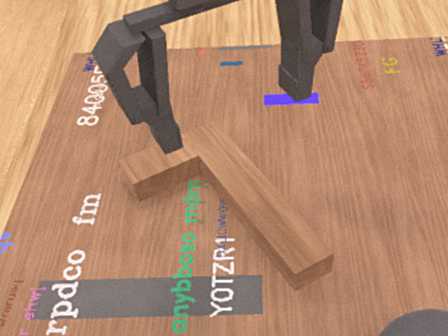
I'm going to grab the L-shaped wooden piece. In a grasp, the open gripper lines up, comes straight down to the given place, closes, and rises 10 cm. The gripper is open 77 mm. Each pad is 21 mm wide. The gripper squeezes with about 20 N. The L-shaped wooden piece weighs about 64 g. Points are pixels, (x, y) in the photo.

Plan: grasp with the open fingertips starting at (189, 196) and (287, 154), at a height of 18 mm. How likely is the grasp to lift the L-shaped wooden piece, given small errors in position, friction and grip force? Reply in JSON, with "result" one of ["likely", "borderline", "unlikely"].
{"result": "borderline"}
